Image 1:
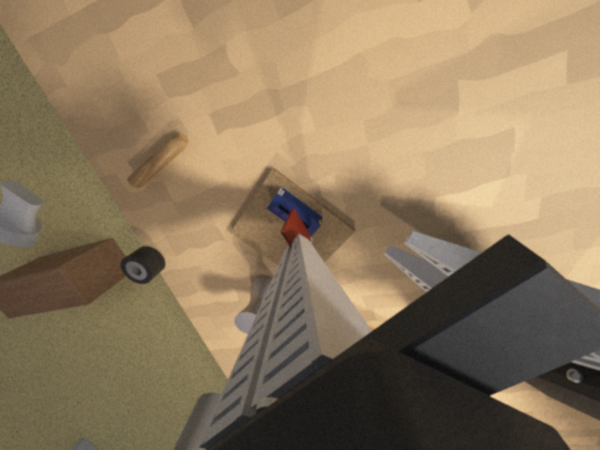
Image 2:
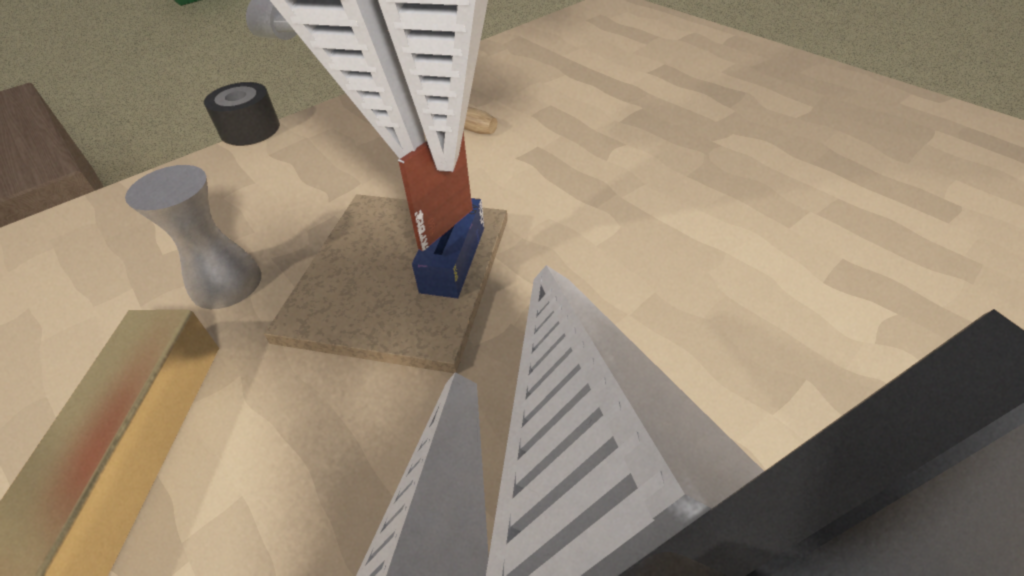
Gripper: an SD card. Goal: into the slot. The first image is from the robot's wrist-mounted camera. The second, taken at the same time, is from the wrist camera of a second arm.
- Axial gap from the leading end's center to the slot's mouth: 5.9 mm
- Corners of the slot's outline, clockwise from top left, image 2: (454, 206), (462, 206), (441, 255), (433, 254)
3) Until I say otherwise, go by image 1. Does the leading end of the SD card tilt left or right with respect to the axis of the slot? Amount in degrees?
0 degrees
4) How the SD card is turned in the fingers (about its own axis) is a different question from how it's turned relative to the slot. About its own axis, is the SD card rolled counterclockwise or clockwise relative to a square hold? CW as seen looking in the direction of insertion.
Clockwise
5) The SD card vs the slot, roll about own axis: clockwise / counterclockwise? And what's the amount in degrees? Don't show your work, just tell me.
Clockwise, 24 degrees
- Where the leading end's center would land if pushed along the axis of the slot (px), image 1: (303, 220)
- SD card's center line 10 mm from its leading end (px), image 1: (299, 231)
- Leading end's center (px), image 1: (302, 224)
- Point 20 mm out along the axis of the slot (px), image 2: (440, 179)
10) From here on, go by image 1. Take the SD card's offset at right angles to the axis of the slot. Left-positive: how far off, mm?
-6.7 mm
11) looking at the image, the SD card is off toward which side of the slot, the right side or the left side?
the right side
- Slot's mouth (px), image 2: (448, 229)
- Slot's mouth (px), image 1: (293, 216)
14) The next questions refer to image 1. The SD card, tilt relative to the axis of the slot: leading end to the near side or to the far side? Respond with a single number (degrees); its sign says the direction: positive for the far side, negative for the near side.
0
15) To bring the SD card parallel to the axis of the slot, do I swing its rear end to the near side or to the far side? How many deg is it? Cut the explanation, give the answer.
0 degrees
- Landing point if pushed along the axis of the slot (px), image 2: (448, 242)
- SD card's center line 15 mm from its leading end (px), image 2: (439, 190)
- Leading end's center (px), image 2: (446, 228)
